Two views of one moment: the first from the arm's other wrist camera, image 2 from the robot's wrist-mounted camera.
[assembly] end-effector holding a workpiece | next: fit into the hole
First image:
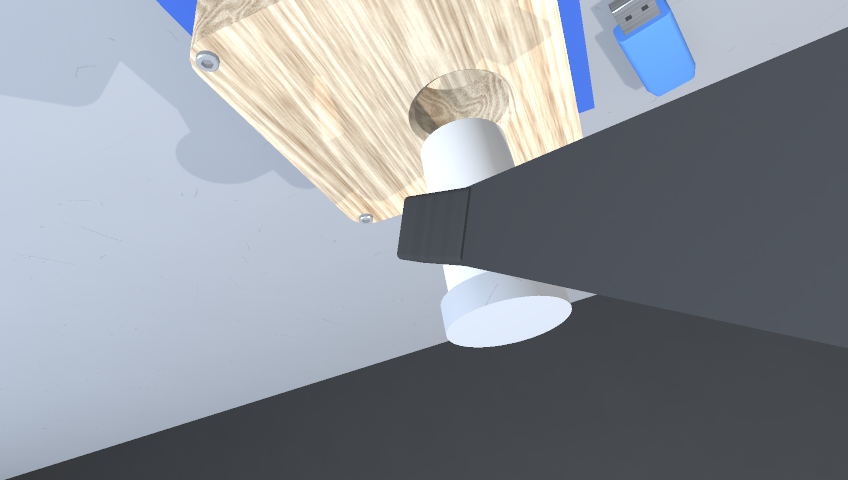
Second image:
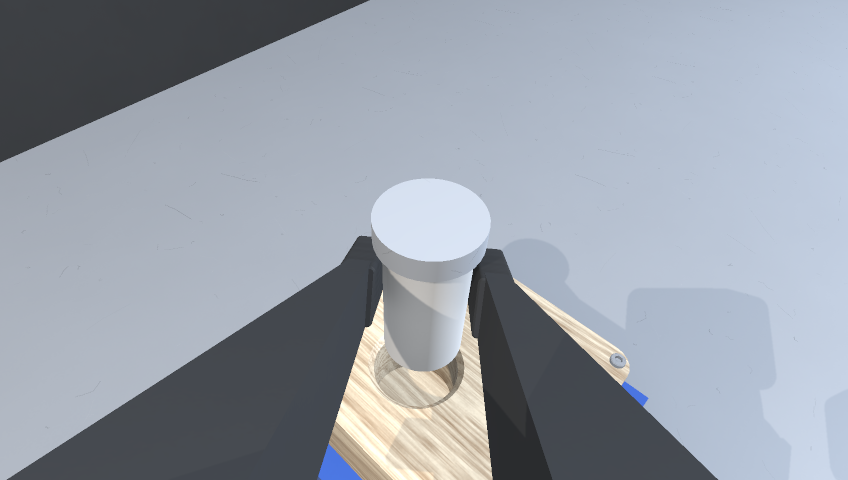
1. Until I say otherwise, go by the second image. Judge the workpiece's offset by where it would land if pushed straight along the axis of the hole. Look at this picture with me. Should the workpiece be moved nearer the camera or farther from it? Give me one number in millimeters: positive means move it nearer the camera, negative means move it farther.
+2.0 mm

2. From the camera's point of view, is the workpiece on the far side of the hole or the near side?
The far side

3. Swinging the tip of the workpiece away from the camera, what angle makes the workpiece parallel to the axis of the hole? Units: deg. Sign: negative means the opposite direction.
-2

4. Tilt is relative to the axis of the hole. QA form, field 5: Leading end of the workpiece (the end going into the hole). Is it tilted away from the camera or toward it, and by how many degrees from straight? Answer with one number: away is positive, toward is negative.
2°

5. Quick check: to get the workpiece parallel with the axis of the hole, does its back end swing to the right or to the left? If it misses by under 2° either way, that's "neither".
neither

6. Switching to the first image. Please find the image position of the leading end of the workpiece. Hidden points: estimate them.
[462, 146]

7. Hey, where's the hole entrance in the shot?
[462, 112]

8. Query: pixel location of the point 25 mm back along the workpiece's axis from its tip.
[480, 216]

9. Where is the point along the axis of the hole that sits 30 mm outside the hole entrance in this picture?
[480, 192]

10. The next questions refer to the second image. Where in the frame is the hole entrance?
[416, 364]

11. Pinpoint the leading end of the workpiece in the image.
[422, 338]

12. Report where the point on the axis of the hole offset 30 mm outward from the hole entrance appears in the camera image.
[421, 310]

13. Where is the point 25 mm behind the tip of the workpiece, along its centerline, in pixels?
[425, 292]

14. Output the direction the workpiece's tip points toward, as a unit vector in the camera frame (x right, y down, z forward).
[-0.04, 0.69, 0.72]

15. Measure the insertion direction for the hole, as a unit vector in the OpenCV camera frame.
[-0.06, 0.71, 0.70]

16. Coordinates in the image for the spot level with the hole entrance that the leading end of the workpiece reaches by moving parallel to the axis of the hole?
[420, 359]

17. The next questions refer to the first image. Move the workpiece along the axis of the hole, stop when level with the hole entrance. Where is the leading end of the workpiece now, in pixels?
[456, 115]
